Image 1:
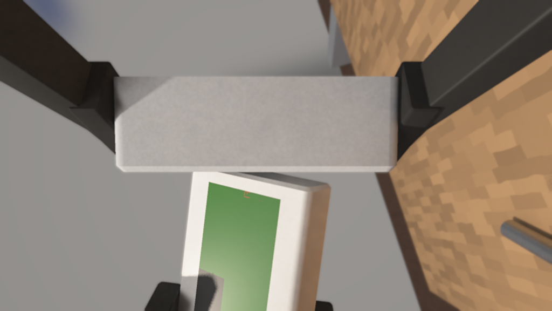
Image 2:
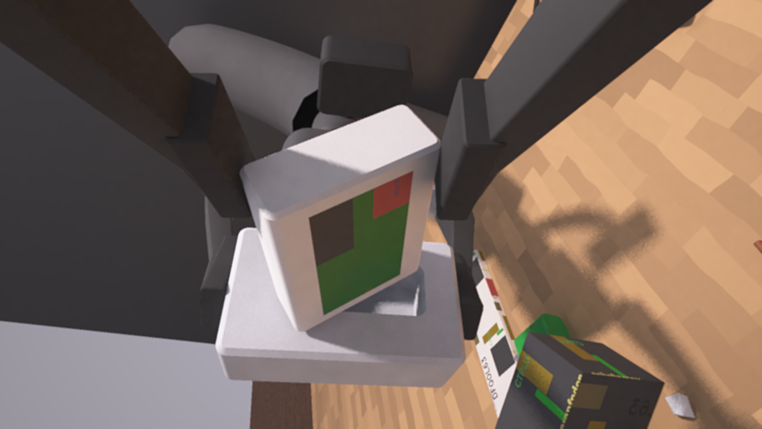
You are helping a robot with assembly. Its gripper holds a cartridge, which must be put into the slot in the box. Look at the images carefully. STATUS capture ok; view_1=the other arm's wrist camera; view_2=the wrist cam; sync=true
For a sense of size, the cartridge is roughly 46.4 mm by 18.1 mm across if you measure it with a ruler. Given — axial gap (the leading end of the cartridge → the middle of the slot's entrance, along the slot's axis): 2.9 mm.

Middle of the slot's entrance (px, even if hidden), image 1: [268, 164]
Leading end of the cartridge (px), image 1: [260, 173]
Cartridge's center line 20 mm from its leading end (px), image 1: [252, 231]
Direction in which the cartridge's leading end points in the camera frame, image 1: [0.12, -0.99, -0.06]
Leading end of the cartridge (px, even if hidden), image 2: [349, 280]
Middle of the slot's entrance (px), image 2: [357, 285]
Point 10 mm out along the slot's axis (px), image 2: [360, 271]
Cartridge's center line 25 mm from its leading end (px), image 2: [347, 239]
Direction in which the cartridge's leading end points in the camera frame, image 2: [-0.03, 0.61, 0.79]
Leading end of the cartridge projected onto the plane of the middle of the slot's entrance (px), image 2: [348, 284]
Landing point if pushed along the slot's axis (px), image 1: [260, 164]
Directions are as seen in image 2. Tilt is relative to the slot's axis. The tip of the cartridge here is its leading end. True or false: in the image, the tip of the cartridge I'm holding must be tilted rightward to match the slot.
False
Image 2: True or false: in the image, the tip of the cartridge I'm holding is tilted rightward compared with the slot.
True
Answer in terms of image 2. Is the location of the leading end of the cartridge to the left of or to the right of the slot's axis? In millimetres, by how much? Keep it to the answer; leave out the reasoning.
3 mm left
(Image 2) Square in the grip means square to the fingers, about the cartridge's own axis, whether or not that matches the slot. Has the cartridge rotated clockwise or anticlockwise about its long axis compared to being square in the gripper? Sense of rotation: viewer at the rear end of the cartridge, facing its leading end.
Anticlockwise
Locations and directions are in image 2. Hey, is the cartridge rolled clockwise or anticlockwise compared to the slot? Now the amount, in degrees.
31° anticlockwise
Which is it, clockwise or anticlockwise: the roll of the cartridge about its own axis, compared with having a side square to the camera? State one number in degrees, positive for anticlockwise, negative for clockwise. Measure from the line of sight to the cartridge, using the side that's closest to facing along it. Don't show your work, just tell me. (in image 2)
27
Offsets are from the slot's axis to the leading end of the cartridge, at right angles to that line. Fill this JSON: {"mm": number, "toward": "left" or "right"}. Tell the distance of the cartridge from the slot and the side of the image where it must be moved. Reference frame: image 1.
{"mm": 3, "toward": "right"}
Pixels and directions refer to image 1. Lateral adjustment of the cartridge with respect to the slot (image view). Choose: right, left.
Right
